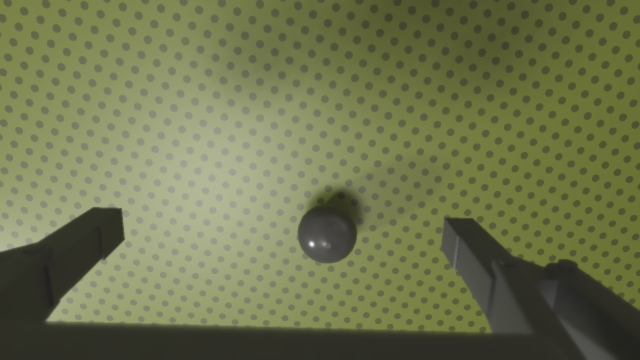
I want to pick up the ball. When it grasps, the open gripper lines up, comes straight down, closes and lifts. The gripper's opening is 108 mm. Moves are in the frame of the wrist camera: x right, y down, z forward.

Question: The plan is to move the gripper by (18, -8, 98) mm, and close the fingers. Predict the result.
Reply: The fingers miss it, and close on air.

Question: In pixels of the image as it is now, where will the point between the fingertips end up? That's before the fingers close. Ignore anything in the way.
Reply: (329, 196)

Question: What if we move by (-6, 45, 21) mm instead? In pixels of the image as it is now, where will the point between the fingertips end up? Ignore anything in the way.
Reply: (273, 339)

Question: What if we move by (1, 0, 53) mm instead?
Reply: (294, 216)
